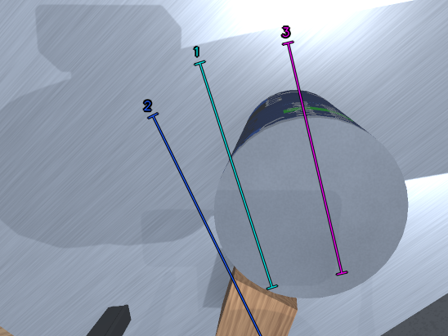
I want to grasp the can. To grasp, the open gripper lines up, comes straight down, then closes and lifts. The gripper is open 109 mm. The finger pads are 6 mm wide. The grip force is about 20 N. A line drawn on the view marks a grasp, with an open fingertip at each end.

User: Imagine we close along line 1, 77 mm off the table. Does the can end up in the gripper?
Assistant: No.
